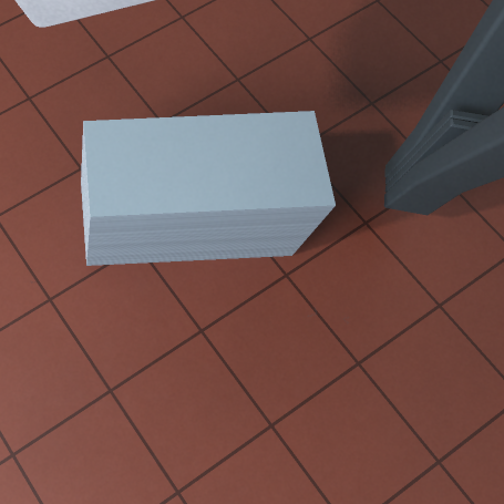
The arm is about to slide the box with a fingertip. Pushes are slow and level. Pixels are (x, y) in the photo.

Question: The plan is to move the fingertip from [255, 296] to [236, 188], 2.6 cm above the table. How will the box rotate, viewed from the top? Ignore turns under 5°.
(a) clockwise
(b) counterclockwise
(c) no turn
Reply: b
